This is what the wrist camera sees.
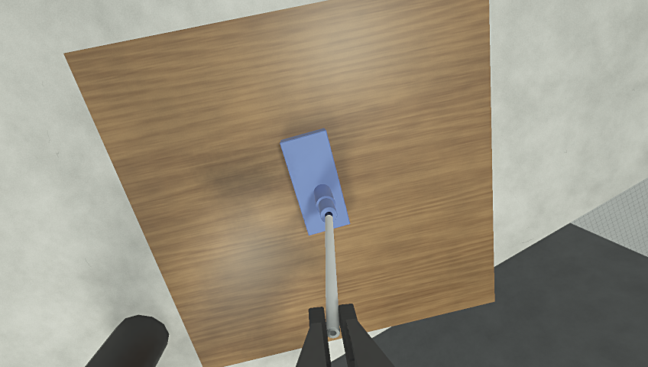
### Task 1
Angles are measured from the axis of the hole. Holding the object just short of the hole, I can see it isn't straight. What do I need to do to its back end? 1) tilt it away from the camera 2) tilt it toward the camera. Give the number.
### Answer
2
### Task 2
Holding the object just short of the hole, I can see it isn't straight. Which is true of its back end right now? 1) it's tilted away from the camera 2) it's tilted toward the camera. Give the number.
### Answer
1
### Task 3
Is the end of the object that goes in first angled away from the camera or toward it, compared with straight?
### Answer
toward
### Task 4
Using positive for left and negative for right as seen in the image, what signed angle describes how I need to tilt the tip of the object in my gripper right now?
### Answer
6°
